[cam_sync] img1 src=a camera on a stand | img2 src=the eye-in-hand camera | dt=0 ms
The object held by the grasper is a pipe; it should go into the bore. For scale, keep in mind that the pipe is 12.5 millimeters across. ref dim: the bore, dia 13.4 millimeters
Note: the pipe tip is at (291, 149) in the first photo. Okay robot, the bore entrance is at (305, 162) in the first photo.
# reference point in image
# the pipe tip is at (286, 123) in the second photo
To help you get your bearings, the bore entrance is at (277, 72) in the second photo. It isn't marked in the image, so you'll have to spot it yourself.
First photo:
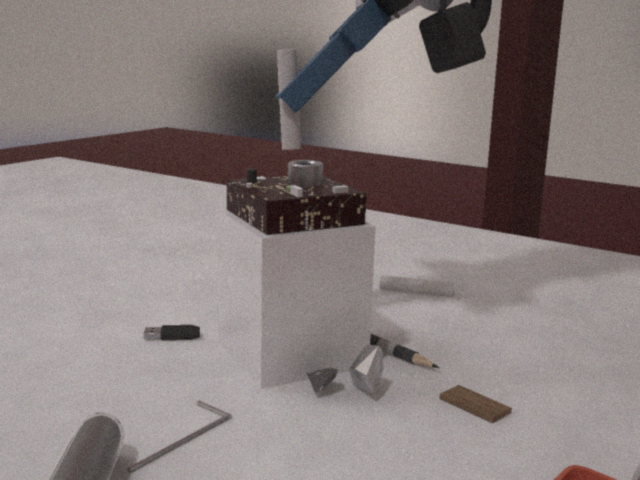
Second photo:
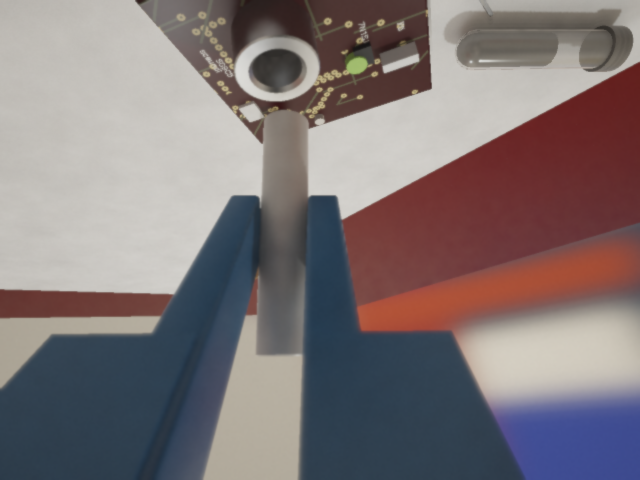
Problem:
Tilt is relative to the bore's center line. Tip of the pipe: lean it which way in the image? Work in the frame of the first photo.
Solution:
Left
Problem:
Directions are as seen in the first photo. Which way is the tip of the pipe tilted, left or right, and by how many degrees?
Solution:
Right, 4.0 degrees
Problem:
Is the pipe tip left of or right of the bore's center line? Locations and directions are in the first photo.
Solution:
Left
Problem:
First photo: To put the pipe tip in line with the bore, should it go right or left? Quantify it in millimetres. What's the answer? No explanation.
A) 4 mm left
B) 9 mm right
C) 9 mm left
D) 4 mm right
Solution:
B
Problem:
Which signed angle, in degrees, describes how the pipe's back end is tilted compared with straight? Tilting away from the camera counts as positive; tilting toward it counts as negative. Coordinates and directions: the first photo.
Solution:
+7.1°
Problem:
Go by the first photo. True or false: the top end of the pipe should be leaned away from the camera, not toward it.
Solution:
False
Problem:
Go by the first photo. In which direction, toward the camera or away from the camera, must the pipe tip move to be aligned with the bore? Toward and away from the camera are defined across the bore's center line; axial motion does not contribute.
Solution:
Away
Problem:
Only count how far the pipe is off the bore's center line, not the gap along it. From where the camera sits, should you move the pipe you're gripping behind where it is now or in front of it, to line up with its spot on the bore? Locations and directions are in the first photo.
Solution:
Behind
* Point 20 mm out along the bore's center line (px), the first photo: (306, 132)
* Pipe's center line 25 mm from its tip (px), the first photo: (289, 110)
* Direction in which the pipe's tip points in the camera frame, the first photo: [0.05, 0.99, 0.15]
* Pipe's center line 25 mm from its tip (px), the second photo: (284, 206)
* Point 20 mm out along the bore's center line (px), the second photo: (286, 135)
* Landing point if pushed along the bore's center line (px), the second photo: (282, 97)
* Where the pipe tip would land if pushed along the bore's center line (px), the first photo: (291, 163)
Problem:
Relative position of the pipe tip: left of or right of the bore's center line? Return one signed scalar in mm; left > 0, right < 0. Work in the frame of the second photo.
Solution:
0
